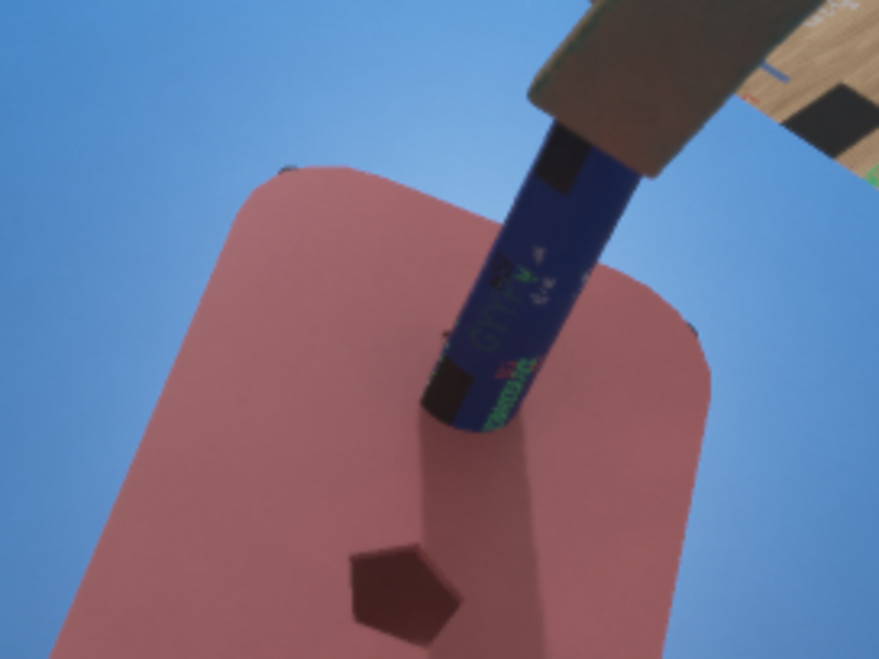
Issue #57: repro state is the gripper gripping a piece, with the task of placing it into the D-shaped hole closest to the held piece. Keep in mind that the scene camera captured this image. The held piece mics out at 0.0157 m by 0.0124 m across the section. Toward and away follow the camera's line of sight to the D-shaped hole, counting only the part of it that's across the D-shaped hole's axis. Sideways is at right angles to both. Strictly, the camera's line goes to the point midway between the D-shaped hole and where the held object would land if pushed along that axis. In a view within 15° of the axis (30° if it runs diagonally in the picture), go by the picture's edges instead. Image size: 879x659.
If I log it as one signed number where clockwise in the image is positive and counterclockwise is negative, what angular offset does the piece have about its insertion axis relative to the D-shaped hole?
4.6°

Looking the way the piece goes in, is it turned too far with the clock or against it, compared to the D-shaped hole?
With it

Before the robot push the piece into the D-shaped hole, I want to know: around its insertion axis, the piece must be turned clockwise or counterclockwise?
Counterclockwise

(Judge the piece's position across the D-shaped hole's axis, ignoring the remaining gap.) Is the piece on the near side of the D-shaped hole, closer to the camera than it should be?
Yes

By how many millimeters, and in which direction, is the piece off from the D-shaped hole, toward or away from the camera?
1 mm toward the camera
